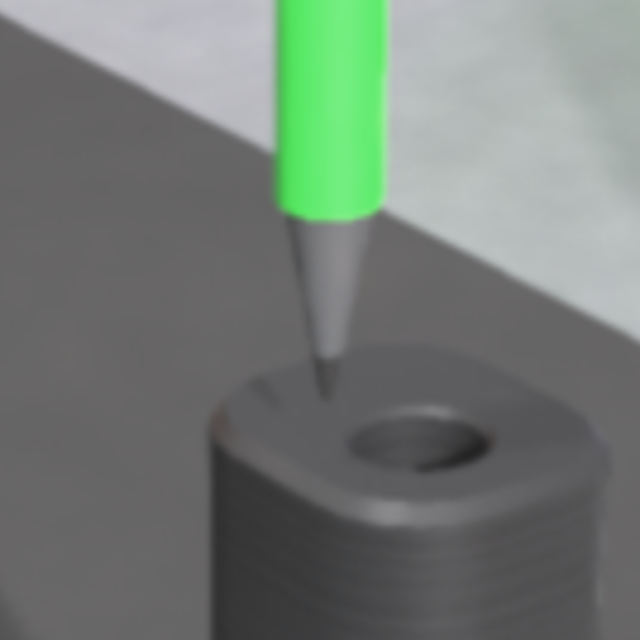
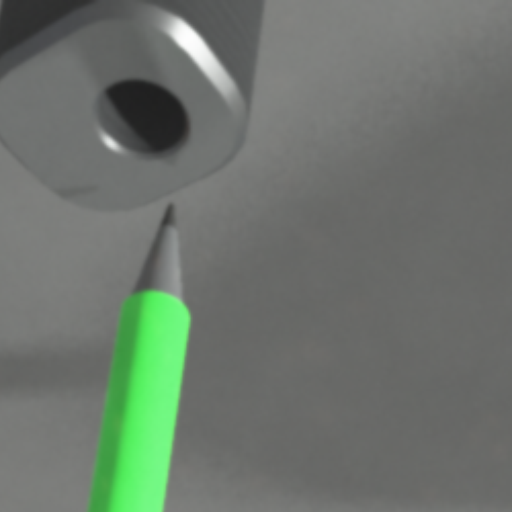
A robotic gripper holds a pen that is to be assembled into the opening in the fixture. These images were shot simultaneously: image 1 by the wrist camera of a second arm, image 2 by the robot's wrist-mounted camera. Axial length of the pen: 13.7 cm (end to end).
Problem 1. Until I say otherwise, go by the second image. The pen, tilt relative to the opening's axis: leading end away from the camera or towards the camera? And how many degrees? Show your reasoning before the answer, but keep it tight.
Leading end at [171, 205]
30 mm back along its center line: [134, 445]
If it were straight, that would be at [134, 445]
The difference has a component of 0.0 px towards the camera
At about 5.51 px/mm, that's 0.0 / 5.51 = 0.0 mm
Its tail end leans asin(0.0 / 30) = 0° that way
Answer: 0°
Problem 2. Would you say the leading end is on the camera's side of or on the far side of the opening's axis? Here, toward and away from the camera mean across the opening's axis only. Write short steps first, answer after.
The second image: leading end at [171, 205], opening at [141, 121]
The first image: leading end at [327, 400], opening at [420, 438]
Let g be the gap along the axis, d the offset away from the second image's camera, and s the offset to the right in the second image
s ≈ 4.6 mm
In the second image it looks 7.2 mm out along the axis: 0.7 g + 0.71 d - 0.02 s = 7.2
In the first image it looks -6.3 mm across the axis (right is positive): -0.99 d - 0.11 s = -6.3
Solving: g = 4.5 mm, d = 5.9 mm
Answer: far side
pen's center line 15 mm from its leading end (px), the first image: [329, 187]
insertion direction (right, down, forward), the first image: [0.02, 0.84, 0.55]
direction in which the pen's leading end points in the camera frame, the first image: [0.02, 0.84, 0.55]
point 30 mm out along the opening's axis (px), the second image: [99, 362]
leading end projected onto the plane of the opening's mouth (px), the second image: [176, 172]
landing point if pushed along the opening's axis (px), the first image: [326, 462]
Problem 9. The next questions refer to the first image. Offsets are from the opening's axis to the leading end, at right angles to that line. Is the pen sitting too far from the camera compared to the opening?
No
